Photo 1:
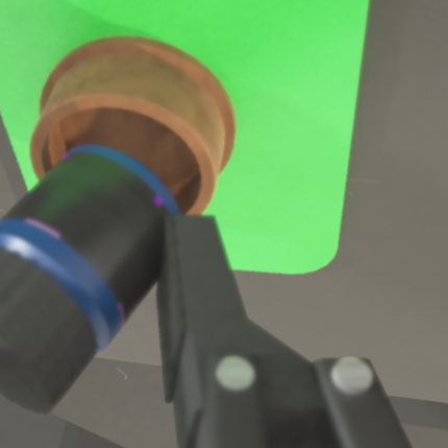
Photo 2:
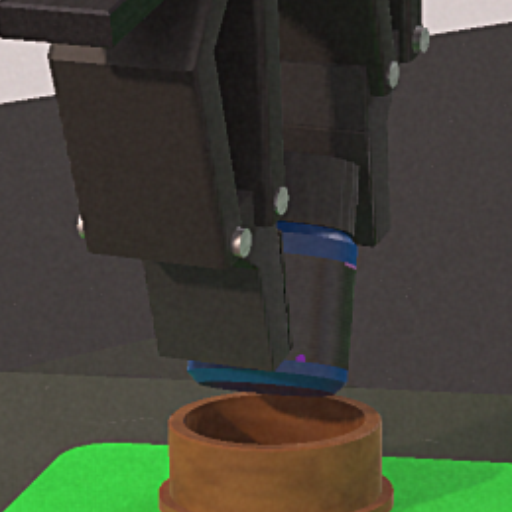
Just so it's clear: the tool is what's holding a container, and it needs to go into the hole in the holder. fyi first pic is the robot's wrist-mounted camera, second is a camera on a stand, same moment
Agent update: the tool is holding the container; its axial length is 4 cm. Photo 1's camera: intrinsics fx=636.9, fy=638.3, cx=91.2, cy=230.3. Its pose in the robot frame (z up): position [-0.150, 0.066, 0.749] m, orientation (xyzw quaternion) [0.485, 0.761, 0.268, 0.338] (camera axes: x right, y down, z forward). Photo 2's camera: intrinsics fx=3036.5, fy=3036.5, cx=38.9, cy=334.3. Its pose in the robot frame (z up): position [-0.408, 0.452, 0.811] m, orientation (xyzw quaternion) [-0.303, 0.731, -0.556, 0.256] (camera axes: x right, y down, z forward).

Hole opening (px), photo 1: (119, 173)
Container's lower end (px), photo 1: (126, 199)
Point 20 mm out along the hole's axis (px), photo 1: (93, 251)
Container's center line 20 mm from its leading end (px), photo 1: (62, 272)
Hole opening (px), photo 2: (274, 418)
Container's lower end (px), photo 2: (265, 389)
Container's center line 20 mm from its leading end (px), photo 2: (275, 274)
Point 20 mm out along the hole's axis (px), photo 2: (272, 307)
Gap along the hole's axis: 6.0 mm
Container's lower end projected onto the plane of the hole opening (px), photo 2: (266, 422)
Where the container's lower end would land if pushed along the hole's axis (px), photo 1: (132, 177)
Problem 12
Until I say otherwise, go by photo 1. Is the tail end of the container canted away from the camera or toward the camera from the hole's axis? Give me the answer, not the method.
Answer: Away
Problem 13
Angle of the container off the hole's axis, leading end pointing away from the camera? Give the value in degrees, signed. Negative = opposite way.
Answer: -7.1
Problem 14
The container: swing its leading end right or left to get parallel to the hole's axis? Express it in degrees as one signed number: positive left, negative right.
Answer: 19.7
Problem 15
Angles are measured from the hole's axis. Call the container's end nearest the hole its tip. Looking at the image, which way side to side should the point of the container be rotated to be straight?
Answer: Left
